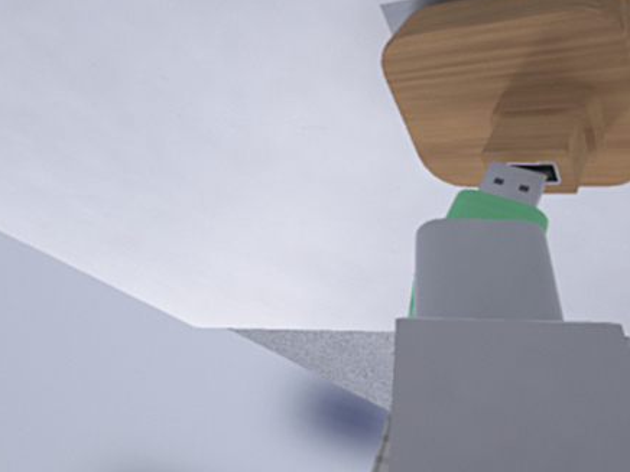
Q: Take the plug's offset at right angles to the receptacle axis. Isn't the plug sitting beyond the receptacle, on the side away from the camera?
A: No
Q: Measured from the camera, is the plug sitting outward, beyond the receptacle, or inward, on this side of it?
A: Inward
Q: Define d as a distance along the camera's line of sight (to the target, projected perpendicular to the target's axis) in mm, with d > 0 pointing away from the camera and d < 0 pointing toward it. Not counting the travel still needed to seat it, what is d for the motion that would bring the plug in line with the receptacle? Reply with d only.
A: 2.5
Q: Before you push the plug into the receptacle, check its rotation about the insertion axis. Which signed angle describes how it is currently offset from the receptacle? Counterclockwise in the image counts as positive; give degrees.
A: -21.5°
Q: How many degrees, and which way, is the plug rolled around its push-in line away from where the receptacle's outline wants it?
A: 21.5° clockwise.
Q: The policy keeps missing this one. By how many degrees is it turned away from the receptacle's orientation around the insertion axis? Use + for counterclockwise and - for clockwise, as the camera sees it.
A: -21.5°
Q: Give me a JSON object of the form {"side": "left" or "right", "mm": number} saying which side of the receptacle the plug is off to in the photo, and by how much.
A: {"side": "left", "mm": 1.9}
